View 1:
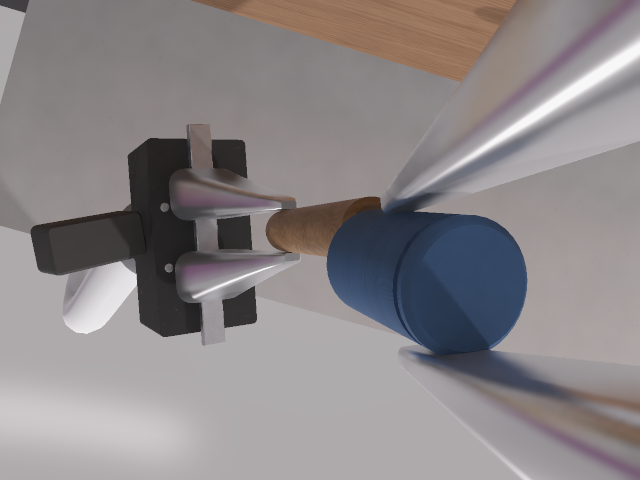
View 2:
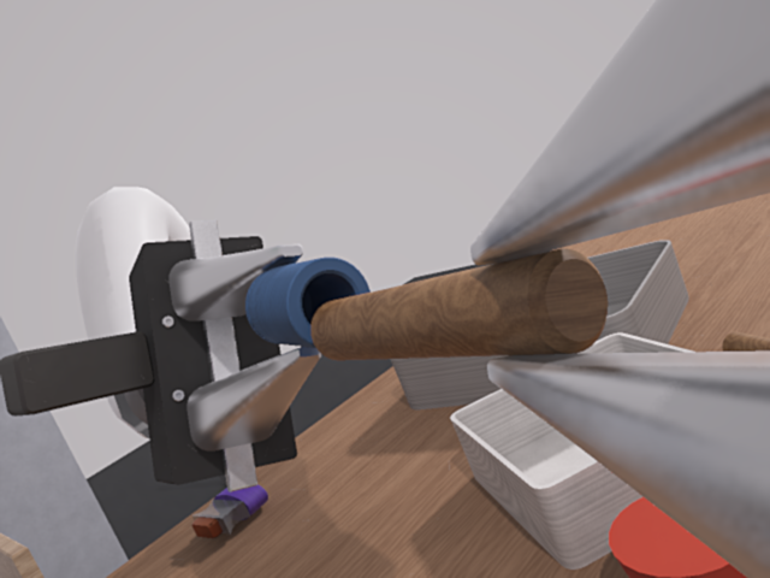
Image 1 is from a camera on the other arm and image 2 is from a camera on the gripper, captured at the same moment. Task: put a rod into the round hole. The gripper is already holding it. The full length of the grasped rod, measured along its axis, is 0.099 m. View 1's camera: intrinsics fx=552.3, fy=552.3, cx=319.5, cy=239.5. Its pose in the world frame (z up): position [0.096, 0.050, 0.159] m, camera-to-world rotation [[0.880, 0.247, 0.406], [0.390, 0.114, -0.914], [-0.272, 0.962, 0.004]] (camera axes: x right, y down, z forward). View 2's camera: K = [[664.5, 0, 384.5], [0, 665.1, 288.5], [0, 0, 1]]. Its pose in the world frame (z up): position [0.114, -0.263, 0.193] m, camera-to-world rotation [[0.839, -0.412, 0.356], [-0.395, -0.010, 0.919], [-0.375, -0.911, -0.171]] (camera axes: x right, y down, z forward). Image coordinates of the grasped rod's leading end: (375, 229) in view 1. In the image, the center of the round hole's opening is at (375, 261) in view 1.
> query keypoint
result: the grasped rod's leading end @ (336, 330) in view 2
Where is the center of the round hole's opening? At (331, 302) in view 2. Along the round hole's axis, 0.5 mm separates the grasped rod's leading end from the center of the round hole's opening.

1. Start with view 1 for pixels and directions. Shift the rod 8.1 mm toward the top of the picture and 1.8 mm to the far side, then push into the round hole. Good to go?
No. That move goes the wrong way. Swing the rod's rear end 3.6 degrees toward the top of the picture, pivoting on its tip. Move the rod 8.1 mm toward the bottom of the picture and 1.8 mm to the far side. Then guide it straight in.
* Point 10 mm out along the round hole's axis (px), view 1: (361, 257)
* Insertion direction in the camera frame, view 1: [0.31, 0.08, -0.95]
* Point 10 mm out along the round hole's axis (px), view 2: (345, 302)
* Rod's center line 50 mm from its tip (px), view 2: (423, 319)
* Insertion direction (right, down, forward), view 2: [-0.47, 0.04, 0.88]
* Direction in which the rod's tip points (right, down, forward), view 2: [-0.46, 0.11, 0.88]
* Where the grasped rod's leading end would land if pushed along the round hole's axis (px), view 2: (335, 330)
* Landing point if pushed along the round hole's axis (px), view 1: (376, 229)

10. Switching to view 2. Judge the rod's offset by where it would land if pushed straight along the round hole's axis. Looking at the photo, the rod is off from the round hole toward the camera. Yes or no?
No
